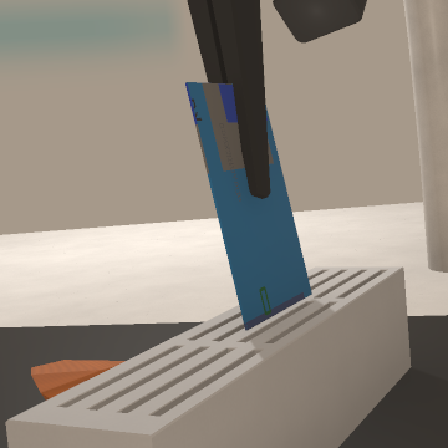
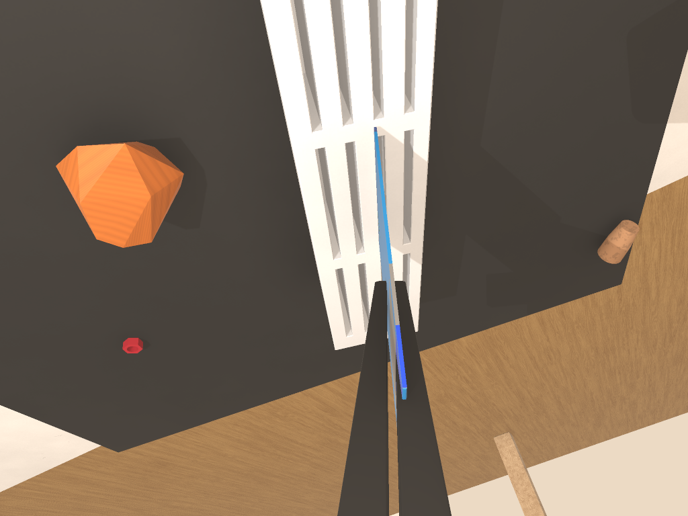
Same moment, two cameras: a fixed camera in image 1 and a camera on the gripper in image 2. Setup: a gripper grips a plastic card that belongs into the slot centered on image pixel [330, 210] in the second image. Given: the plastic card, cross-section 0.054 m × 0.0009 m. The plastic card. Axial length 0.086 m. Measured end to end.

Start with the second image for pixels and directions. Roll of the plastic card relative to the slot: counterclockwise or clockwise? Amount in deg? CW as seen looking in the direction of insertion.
0 degrees
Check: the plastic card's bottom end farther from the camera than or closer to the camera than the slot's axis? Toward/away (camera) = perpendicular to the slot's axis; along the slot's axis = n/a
Closer
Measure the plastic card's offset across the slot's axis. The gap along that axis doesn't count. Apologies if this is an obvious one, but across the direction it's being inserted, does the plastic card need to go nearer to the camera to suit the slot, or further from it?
further
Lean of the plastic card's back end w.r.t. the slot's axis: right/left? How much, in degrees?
10 degrees left
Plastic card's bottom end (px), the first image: (281, 311)
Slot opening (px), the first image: (231, 318)
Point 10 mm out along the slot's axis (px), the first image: (229, 291)
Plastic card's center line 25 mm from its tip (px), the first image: (265, 245)
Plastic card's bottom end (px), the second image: (377, 190)
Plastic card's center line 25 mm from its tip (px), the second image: (383, 244)
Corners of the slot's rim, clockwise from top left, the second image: (315, 149), (325, 147), (341, 258), (334, 259)
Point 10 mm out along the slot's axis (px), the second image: (335, 230)
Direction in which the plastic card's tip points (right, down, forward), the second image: [-0.03, -0.77, 0.63]
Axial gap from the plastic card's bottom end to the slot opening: 1.6 mm
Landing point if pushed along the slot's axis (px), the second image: (376, 187)
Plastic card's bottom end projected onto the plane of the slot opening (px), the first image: (282, 315)
